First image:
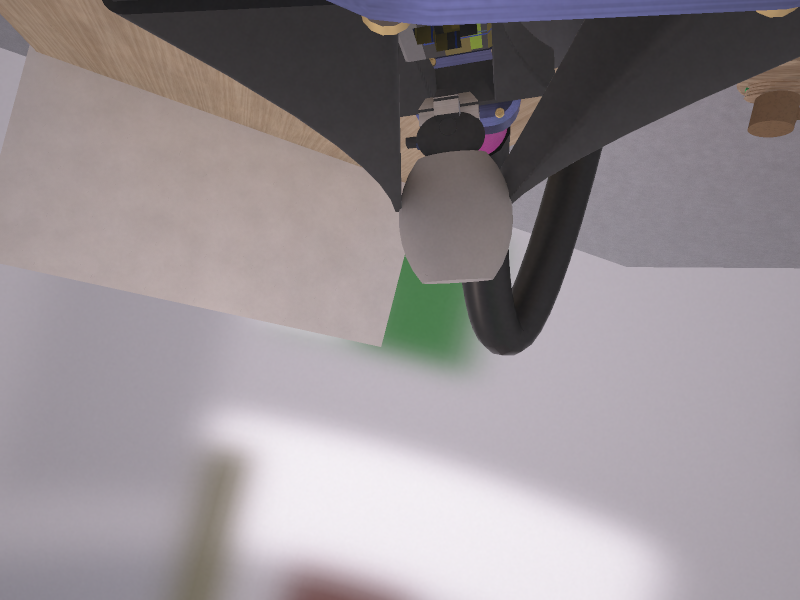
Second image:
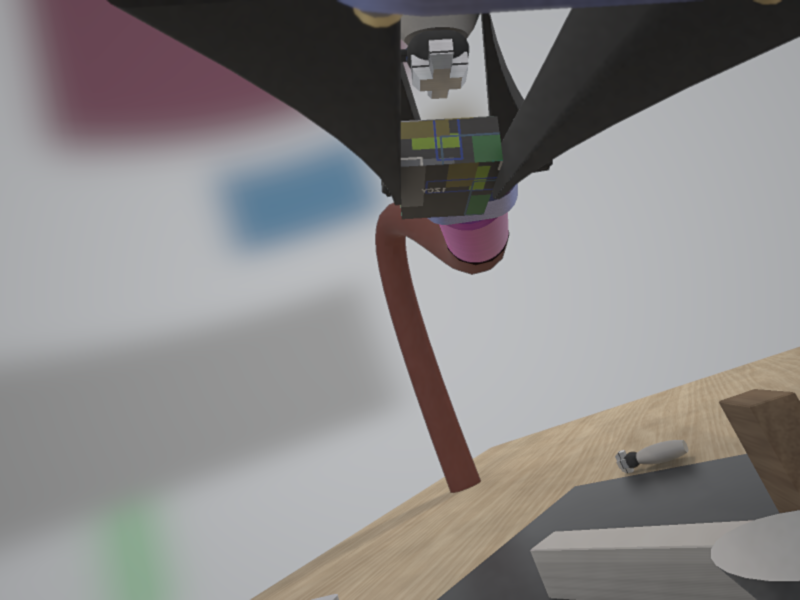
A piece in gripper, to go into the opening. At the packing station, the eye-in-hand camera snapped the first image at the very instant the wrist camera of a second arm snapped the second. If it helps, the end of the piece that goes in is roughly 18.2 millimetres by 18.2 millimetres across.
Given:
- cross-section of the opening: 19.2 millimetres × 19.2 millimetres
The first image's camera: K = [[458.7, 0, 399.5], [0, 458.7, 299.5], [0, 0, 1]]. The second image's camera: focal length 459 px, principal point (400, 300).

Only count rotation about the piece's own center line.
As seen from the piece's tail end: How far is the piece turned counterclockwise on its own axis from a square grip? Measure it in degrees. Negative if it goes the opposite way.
+12
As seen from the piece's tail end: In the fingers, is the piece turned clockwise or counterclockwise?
Counterclockwise
